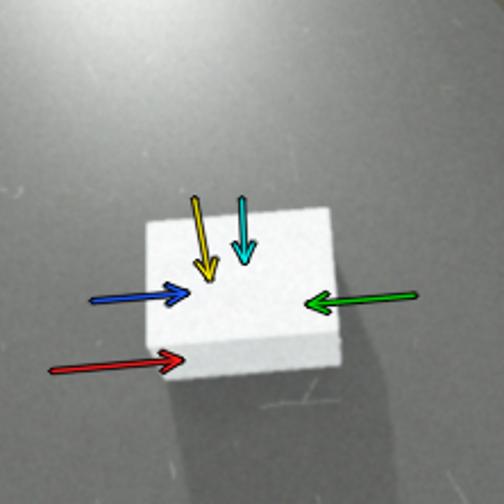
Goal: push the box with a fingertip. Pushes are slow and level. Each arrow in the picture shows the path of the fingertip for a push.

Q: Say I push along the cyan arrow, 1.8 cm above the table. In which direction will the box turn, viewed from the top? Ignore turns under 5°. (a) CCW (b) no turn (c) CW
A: b
